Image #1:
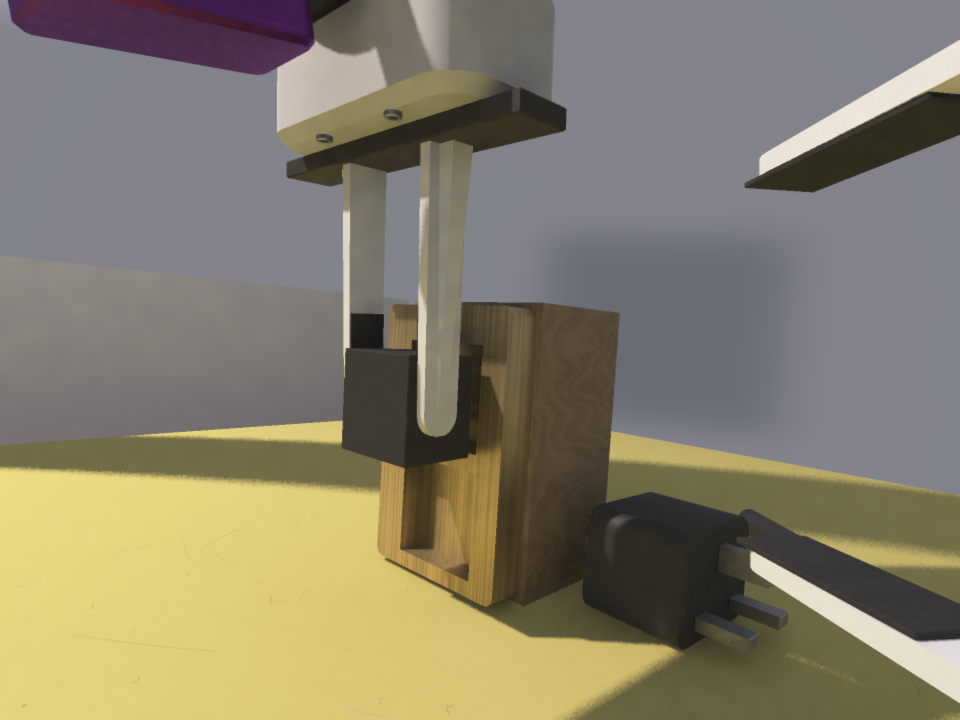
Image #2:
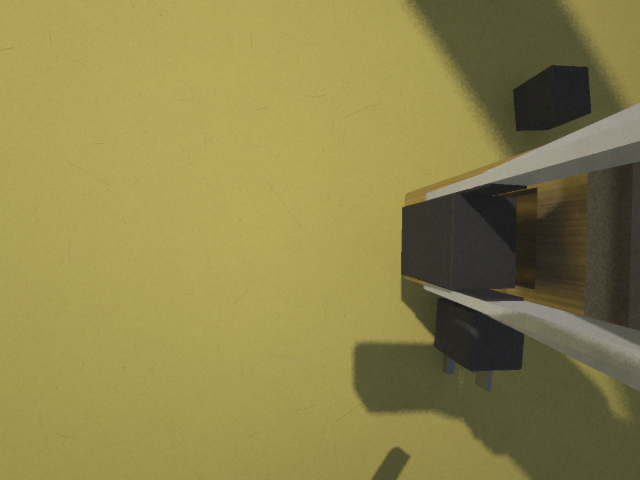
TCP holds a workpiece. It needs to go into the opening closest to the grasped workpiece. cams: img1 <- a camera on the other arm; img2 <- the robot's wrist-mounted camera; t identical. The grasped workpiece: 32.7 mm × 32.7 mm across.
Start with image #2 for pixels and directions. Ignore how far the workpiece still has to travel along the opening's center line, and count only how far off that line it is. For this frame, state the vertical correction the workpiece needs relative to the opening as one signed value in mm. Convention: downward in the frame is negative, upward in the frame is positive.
+1.8 mm
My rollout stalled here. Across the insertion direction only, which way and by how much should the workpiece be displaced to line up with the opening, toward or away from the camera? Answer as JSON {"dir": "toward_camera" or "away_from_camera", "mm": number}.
{"dir": "toward_camera", "mm": 1.8}
